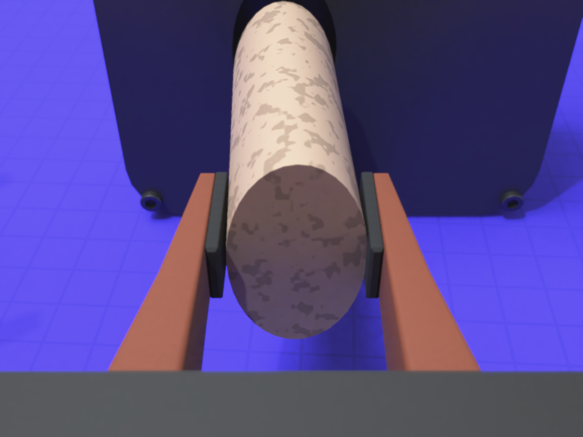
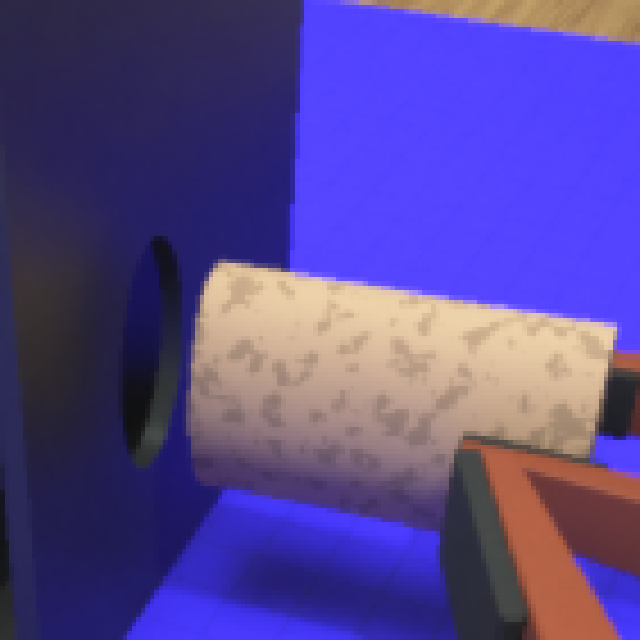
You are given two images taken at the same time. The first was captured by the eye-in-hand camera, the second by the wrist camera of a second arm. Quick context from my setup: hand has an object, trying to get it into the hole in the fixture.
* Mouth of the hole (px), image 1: (284, 56)
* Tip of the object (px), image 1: (283, 83)
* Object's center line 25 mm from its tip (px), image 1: (288, 147)
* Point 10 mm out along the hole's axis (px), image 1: (284, 77)
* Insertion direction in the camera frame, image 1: [0.00, -0.64, 0.77]
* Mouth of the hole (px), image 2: (152, 355)
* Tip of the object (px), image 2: (213, 376)
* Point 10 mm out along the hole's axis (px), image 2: (212, 368)
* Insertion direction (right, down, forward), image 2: [-0.91, -0.24, 0.33]
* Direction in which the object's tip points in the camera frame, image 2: [-0.93, -0.21, 0.30]
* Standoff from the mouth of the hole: 10.2 mm
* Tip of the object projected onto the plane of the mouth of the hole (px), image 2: (152, 363)
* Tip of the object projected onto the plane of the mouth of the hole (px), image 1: (284, 61)

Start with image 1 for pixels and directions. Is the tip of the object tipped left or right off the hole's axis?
Left

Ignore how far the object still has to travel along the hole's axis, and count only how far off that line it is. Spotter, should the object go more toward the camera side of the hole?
Yes

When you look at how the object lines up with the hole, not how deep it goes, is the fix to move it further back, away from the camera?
No

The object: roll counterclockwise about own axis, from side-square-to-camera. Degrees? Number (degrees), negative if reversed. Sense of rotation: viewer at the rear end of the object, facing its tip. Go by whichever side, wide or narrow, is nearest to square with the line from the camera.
-3

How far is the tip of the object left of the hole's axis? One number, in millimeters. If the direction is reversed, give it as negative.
0.0

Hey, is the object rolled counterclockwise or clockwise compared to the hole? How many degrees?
0 degrees
